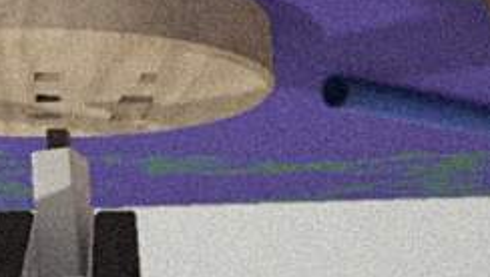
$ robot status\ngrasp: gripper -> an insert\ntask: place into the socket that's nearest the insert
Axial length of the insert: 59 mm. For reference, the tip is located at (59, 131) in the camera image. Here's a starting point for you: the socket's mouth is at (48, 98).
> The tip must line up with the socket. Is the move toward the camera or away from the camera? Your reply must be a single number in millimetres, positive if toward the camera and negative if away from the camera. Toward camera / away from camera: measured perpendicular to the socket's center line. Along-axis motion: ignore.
-0.2
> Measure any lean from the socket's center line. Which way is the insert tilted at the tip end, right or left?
Left
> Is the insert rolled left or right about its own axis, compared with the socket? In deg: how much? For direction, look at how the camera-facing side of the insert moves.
Hard to tell from this view: somewhere between 28.0 deg left and 1.0 deg right. I'd look again from closer, or from another side.
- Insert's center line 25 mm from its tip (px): (66, 255)
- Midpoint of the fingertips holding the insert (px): (66, 247)
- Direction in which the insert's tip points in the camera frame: [-0.09, -0.91, 0.39]
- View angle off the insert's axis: 76.0 deg
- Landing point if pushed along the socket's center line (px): (59, 98)
